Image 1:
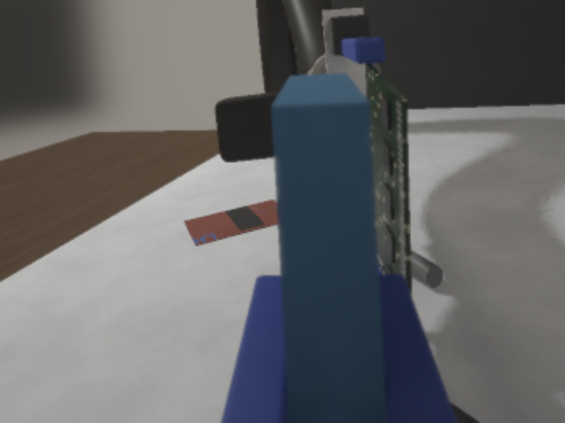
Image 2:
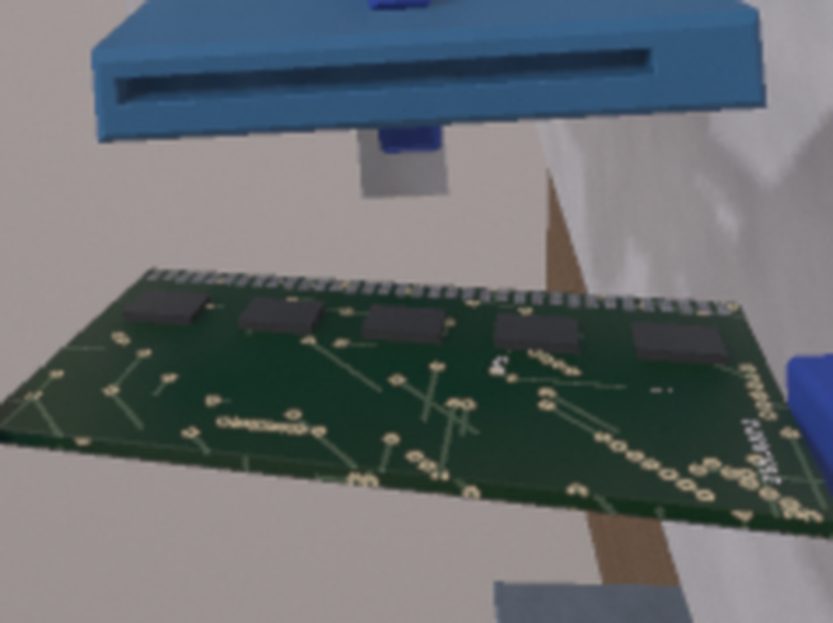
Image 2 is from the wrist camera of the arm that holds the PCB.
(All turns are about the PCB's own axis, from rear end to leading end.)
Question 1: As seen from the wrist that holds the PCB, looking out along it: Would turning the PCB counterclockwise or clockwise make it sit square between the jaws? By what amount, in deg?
1 deg counterclockwise
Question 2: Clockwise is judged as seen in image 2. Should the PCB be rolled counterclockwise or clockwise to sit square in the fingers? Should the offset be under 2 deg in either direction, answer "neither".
neither
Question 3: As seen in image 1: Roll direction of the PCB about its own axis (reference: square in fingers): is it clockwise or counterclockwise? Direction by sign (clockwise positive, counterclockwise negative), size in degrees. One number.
-1
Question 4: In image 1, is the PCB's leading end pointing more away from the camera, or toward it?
toward
